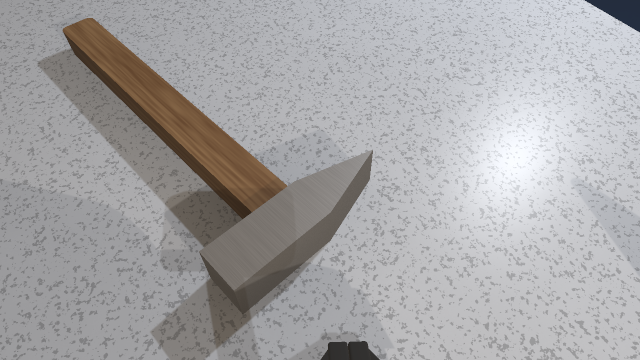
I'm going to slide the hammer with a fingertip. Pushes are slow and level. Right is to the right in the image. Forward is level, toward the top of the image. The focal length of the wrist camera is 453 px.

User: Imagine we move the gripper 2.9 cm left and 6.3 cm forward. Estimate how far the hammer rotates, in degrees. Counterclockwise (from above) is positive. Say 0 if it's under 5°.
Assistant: 0

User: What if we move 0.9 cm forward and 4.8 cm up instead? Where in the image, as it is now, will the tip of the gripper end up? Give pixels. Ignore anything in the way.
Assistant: (351, 286)

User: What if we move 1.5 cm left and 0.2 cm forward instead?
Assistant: (309, 353)
